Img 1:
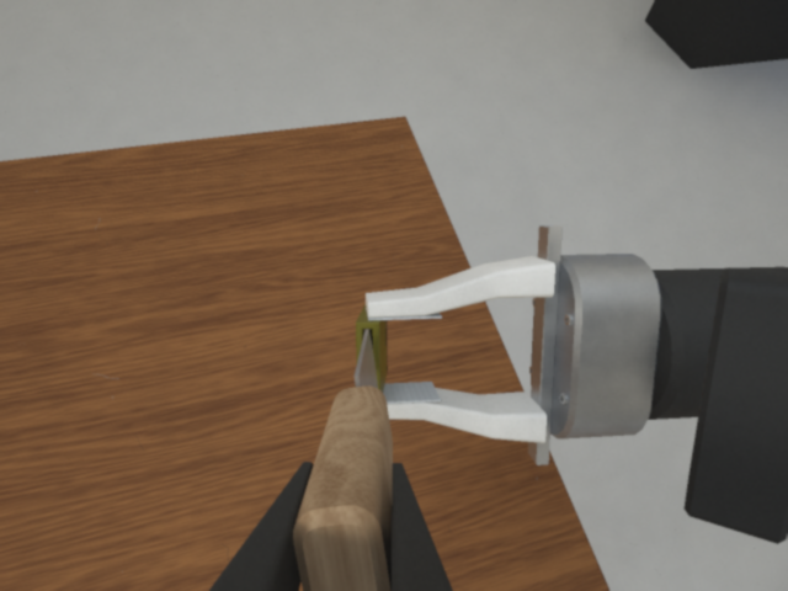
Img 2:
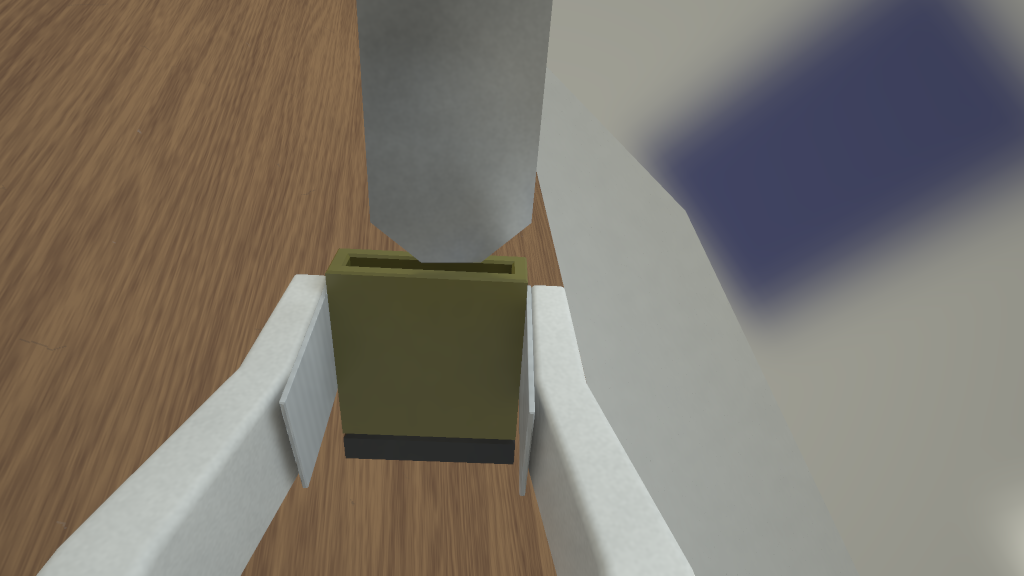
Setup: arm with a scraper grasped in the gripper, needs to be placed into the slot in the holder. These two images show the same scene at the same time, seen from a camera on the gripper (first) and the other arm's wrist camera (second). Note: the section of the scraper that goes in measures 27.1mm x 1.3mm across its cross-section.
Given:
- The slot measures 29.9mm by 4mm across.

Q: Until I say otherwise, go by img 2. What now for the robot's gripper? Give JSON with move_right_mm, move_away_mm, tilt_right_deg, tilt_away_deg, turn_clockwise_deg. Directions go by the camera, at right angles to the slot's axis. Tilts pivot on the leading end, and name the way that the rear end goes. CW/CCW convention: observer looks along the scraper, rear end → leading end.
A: {"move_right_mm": -3.8, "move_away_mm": 2.6, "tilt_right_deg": 0, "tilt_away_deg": 3, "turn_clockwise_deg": 7}

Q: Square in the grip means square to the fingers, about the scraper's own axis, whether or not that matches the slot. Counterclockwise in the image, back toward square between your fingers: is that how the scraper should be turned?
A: No

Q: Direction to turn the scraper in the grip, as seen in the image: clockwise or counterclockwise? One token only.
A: clockwise

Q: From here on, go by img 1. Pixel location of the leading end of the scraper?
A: x=373, y=357

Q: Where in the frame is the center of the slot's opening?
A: x=368, y=365

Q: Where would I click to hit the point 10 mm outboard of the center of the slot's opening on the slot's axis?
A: x=365, y=373

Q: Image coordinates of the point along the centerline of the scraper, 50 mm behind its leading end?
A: x=365, y=406

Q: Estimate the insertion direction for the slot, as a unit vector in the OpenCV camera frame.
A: [0.06, -0.20, 0.98]

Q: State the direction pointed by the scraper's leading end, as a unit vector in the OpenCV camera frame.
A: [0.01, -0.19, 0.98]

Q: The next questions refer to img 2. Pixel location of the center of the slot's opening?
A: x=430, y=263

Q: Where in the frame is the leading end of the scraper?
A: x=451, y=261

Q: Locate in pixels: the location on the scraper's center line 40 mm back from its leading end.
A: x=455, y=17

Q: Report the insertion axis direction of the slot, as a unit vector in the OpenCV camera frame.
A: [-0.06, 0.87, 0.50]

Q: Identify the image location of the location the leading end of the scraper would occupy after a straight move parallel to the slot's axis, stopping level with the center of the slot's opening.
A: x=451, y=270

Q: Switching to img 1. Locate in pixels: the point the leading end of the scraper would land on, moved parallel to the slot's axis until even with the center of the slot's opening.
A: x=373, y=355

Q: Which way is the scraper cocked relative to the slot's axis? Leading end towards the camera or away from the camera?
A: away

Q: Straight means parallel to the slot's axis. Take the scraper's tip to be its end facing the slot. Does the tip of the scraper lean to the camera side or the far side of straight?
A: It leans to the far side, by 2°.
